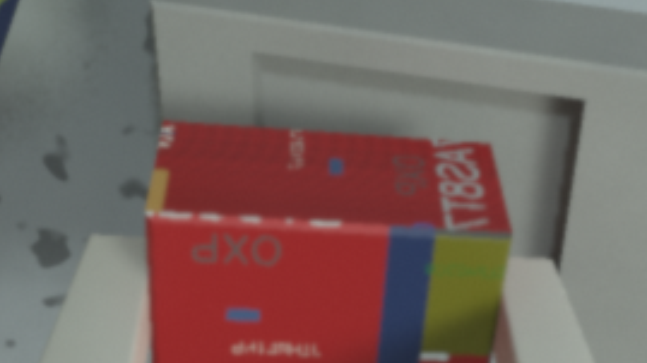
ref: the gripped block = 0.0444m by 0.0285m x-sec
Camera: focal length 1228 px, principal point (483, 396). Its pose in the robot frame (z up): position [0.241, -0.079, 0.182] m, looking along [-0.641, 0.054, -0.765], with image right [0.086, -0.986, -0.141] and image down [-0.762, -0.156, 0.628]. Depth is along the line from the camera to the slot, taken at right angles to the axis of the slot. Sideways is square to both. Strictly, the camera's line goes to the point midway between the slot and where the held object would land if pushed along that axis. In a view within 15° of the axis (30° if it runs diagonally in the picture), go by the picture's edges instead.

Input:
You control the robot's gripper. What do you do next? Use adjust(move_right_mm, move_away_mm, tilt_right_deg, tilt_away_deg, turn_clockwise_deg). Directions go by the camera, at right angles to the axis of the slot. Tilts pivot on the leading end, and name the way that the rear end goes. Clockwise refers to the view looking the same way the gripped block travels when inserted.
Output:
adjust(9.1, -5.0, -13, 6, -3)

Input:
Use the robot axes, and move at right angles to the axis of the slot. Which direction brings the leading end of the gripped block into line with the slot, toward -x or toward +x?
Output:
+x

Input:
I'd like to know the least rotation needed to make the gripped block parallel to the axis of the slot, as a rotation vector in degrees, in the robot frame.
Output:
[-14, -2, 0]

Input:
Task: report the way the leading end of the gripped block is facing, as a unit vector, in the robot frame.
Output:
[-0.03, 0.25, -0.97]

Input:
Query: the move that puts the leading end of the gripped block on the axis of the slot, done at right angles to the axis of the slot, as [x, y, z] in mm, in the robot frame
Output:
[1.9, -10.2, 0.0]
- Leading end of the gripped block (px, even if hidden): (325, 219)
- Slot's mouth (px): (411, 175)
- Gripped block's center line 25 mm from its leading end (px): (327, 319)
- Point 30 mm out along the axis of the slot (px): (369, 287)
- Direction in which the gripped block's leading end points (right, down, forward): [-0.11, -0.63, 0.77]
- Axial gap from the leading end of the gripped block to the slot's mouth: 12.5 mm
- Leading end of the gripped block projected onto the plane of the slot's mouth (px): (344, 176)
